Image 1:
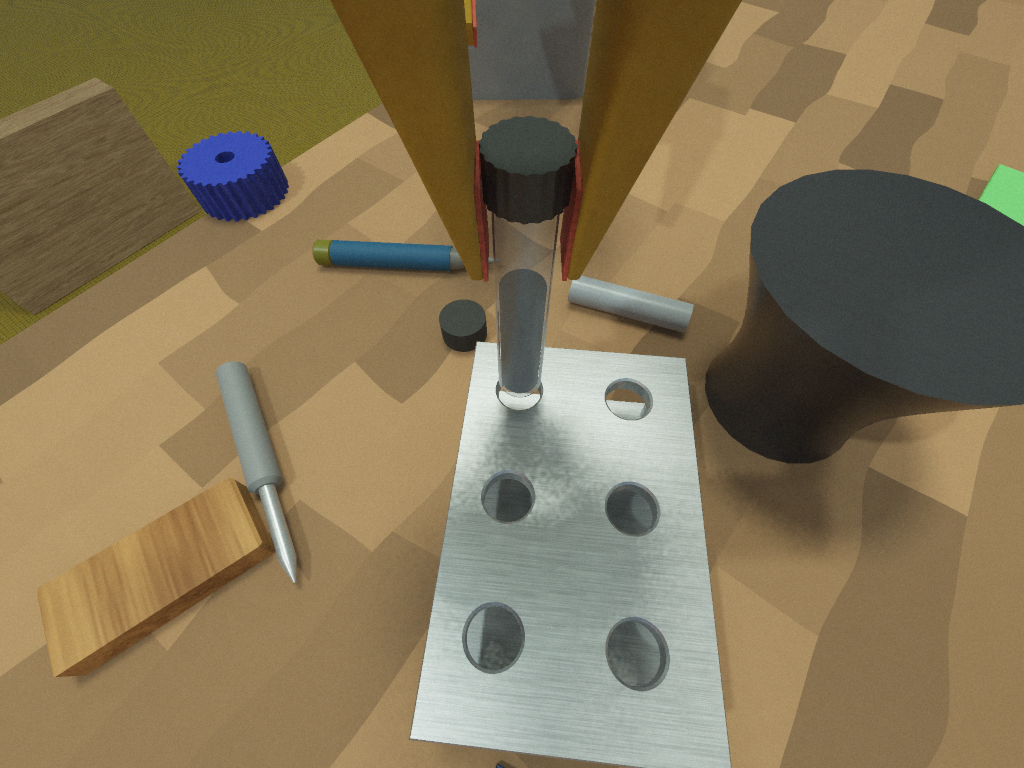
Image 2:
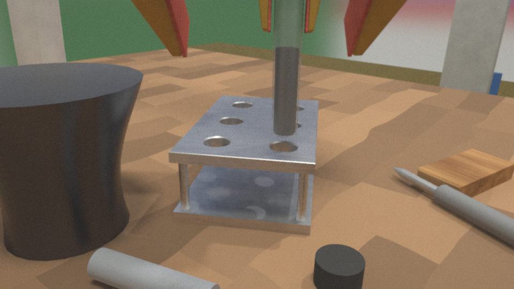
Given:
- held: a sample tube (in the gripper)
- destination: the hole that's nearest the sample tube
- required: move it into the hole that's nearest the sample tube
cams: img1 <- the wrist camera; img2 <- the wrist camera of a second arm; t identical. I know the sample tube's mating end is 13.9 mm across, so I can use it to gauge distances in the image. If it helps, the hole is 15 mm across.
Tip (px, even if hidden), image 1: (519, 380)
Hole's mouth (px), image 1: (519, 389)
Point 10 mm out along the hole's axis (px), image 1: (519, 374)
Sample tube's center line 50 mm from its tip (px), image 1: (523, 271)
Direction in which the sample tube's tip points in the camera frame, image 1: [-0.01, 0.50, 0.86]
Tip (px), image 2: (284, 133)
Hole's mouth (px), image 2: (283, 146)
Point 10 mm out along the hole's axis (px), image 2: (284, 129)
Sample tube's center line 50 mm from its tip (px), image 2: (287, 37)
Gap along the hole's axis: 7.0 mm
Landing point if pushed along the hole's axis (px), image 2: (283, 146)
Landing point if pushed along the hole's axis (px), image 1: (519, 390)
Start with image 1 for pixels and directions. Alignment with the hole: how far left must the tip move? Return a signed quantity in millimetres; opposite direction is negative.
0.0
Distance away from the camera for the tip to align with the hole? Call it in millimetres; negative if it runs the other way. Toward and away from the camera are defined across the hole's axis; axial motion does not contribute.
+0.5
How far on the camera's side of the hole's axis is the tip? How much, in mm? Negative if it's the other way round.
+0.5
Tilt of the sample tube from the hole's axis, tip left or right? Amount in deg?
0°
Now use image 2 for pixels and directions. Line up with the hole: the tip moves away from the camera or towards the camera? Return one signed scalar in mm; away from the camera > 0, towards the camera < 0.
-0.5
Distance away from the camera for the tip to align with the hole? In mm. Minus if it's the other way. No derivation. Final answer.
-0.5
